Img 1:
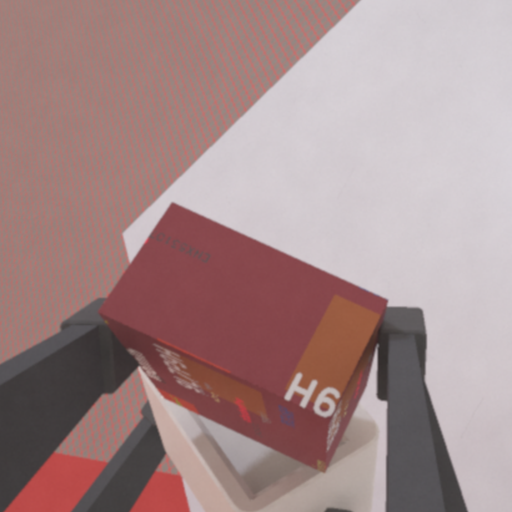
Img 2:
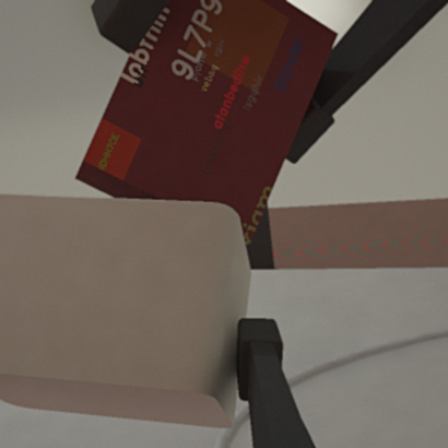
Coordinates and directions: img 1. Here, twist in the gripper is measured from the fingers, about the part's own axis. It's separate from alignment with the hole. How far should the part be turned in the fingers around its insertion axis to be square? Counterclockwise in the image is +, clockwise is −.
23°
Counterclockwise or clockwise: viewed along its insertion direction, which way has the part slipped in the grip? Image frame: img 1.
It has slipped clockwise in the grip.
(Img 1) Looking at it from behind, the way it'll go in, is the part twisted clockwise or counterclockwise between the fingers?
clockwise
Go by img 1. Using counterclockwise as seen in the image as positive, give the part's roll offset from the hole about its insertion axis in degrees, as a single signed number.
30
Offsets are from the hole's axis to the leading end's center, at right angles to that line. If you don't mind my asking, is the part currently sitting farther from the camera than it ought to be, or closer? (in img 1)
closer
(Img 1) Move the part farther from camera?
Yes
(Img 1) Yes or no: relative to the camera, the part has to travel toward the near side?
No
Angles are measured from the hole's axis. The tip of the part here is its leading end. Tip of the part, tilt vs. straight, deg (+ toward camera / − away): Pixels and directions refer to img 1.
-21°
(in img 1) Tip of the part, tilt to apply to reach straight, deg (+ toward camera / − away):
21°
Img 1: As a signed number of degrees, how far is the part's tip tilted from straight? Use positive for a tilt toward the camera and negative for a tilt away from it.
-21°
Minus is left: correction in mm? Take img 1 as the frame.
-4.7 mm
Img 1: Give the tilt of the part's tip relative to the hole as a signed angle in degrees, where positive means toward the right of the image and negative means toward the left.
+2°
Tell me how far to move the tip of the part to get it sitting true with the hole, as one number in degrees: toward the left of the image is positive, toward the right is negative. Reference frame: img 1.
2°
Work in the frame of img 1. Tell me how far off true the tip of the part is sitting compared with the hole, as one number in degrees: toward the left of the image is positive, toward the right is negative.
-2°
